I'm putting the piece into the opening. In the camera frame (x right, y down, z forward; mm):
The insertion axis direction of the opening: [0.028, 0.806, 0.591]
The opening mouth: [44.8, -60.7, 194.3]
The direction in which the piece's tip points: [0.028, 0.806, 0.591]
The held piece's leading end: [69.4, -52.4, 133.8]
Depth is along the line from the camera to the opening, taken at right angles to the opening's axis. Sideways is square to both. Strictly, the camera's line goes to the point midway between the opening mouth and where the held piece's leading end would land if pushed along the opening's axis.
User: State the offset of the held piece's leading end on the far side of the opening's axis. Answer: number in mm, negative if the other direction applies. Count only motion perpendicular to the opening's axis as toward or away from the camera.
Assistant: -42.9
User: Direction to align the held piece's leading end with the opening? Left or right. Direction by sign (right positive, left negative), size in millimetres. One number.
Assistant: -41.2
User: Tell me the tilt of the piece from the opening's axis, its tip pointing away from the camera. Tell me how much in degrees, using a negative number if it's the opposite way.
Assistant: 0.0
